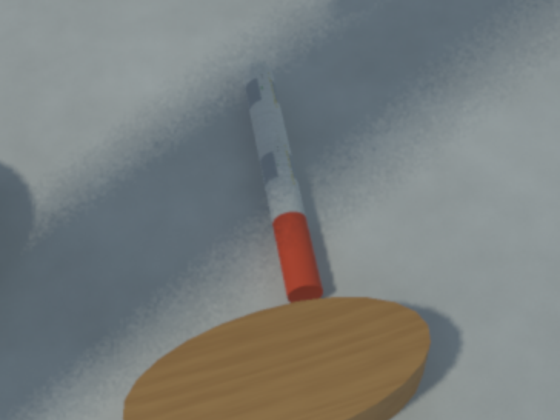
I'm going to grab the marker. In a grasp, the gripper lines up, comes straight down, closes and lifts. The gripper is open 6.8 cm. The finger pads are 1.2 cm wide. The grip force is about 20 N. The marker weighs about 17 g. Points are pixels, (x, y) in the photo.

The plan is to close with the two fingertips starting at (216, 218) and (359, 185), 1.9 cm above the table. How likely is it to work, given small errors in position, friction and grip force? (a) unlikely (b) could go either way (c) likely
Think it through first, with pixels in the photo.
Way in: clear.
Between the pads: nothing. They close 0.3 cm short of it.
Answer: a
